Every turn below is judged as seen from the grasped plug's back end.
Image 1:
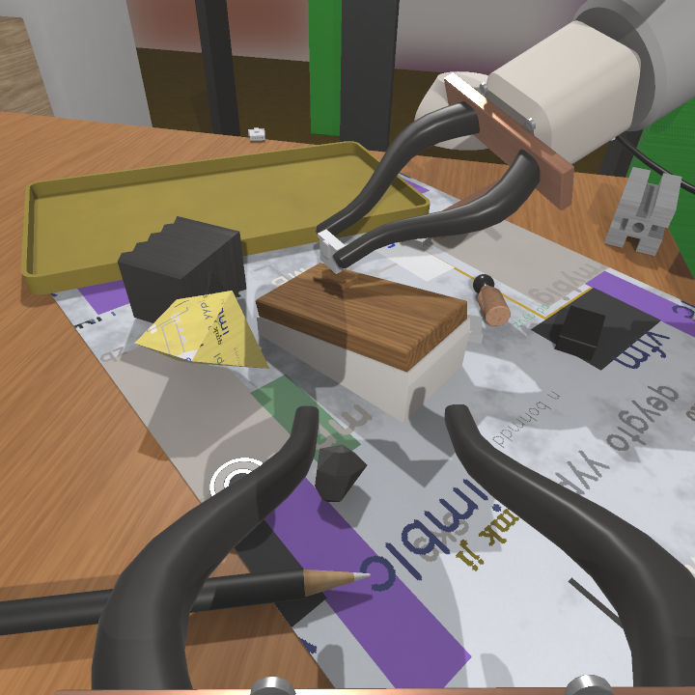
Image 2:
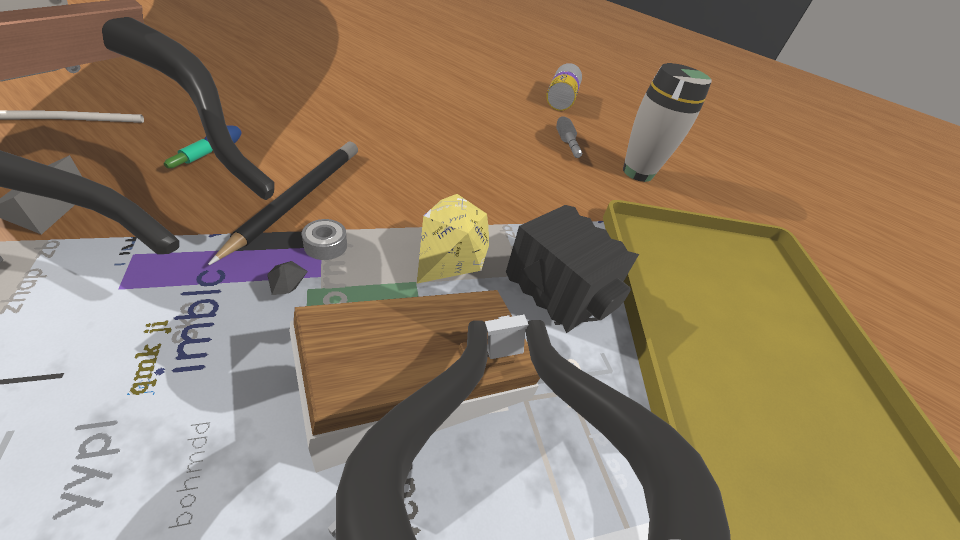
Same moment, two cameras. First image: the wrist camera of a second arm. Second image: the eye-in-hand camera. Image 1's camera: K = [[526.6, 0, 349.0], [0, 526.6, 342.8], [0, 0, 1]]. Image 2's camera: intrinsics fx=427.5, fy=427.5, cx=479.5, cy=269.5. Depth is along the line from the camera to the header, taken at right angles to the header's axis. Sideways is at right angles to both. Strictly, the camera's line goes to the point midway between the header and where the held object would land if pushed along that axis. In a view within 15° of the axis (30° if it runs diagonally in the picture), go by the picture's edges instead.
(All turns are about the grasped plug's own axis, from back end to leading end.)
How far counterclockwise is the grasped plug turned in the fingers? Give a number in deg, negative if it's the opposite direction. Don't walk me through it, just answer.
+12
